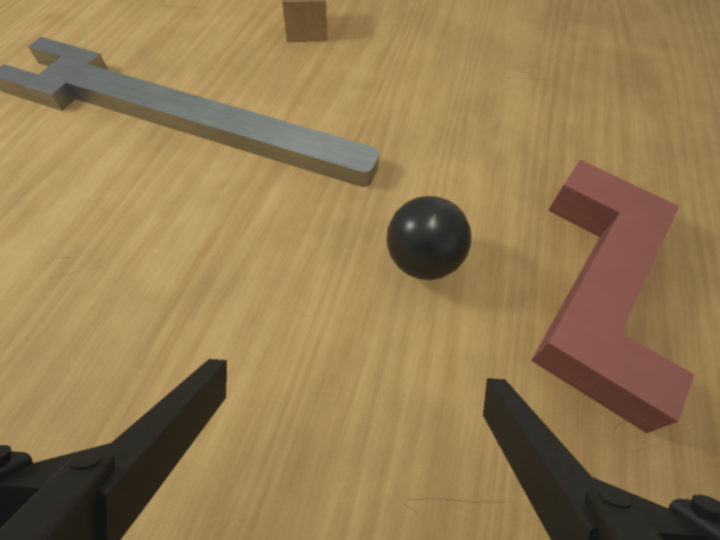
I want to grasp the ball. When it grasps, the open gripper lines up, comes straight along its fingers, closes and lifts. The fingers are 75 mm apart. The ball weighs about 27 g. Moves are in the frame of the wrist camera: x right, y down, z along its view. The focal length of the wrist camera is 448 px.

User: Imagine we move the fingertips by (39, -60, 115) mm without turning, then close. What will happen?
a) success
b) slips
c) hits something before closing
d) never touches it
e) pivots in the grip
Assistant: a
